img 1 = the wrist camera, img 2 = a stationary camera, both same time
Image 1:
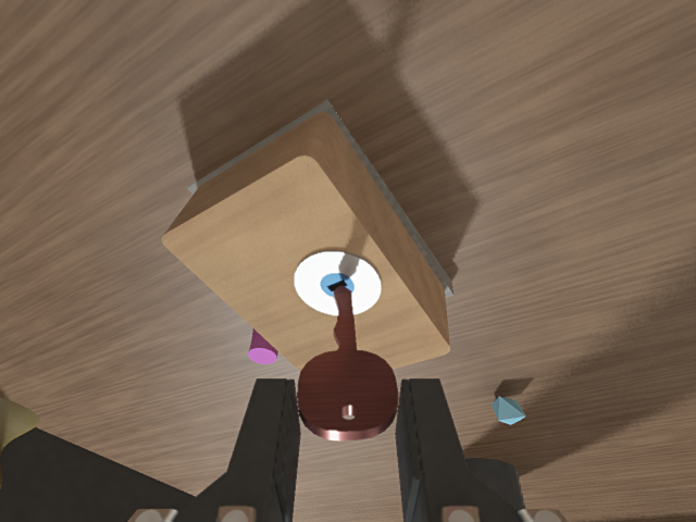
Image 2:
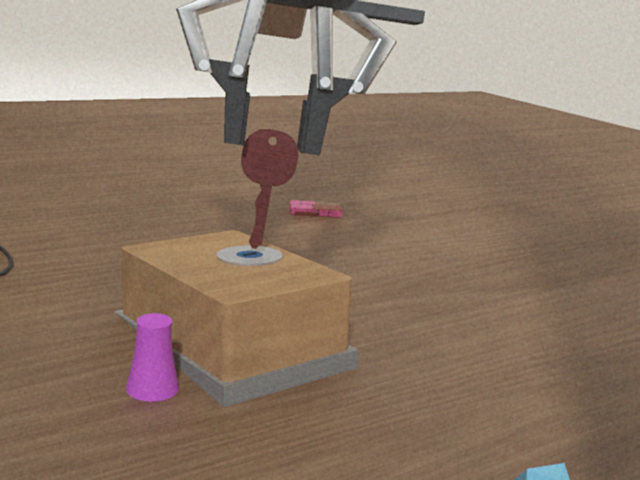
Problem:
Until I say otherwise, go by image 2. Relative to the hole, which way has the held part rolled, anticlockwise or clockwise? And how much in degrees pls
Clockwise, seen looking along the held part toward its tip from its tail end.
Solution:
32° clockwise
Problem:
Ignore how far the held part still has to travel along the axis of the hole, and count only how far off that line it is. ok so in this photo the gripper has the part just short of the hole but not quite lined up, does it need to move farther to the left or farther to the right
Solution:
farther to the left
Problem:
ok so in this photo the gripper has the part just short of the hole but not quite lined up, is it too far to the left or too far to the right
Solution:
too far to the right
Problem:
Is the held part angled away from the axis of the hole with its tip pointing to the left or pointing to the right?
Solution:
left
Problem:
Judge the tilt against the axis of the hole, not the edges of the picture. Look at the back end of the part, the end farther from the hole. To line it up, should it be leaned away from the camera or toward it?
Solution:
Toward it
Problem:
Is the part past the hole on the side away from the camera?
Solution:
Yes
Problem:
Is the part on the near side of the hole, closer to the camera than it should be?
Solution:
No
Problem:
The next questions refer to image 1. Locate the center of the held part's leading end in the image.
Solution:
(341, 289)
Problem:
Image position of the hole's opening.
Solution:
(337, 285)
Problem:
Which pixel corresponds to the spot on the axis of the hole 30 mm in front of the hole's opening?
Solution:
(324, 353)
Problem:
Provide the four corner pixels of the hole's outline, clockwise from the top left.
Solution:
(326, 286), (343, 279), (348, 285), (331, 292)
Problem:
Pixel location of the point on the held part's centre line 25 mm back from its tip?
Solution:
(344, 339)
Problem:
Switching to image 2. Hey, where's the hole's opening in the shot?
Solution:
(249, 254)
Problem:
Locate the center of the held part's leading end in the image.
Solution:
(253, 248)
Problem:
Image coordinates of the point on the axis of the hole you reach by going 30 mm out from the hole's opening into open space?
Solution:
(250, 193)
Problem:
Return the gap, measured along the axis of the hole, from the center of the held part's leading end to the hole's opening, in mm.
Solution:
2.8
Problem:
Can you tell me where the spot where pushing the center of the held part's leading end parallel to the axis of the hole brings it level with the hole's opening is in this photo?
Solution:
(253, 253)
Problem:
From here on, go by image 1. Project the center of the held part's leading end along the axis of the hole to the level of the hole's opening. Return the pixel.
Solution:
(342, 283)
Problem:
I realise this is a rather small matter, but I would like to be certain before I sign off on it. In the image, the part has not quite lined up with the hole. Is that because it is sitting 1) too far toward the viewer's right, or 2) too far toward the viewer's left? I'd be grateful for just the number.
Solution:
1
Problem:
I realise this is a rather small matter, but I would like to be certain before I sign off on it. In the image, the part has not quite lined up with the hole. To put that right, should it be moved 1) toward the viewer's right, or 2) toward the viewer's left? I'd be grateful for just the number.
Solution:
2
